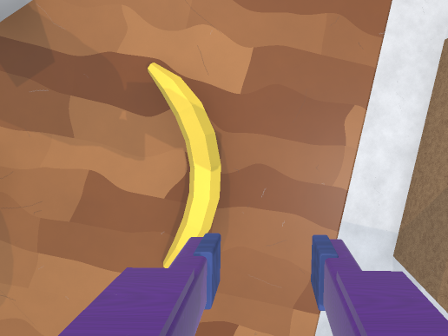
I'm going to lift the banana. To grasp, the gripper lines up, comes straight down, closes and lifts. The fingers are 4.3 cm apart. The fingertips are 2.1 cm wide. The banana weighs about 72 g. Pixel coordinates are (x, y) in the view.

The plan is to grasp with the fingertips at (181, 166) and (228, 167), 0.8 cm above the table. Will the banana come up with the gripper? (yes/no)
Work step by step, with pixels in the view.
Way in: clear.
The fingers overlap it by 1.6 cm from their tips.
Width at the pads: 2.9 cm
Once gripped, the pads press on it about 5° from head-on.
Weight: about 72 g
Center of mass: (193, 166), 1.0 cm horizontally from the middle of where it's gripped
The pads can hold that.
Answer: yes
